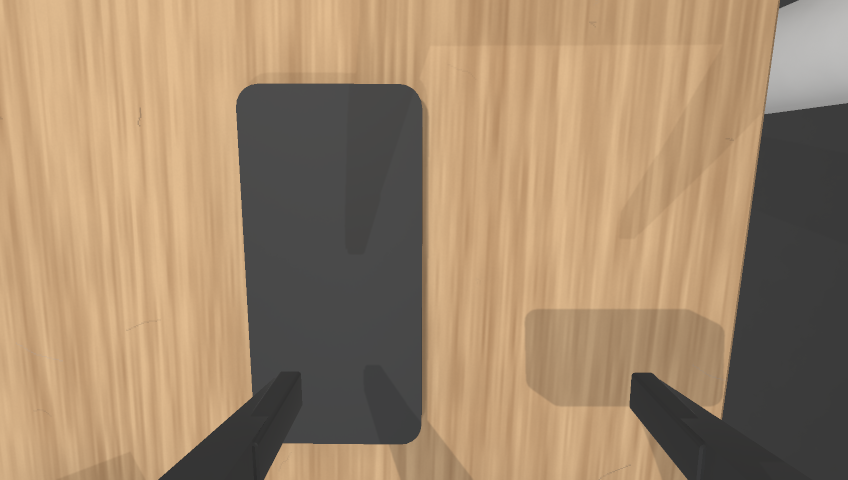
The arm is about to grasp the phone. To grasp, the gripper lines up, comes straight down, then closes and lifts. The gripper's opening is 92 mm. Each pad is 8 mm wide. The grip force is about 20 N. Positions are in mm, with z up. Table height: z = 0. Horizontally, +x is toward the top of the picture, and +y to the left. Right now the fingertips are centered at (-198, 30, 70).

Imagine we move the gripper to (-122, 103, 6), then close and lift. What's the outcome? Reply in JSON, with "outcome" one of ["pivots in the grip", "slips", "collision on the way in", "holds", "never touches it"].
{"outcome": "collision on the way in"}

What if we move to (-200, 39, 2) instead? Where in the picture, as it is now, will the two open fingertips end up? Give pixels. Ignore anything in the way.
(322, 319) and (542, 319)

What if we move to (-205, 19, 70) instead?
(340, 413) and (665, 415)
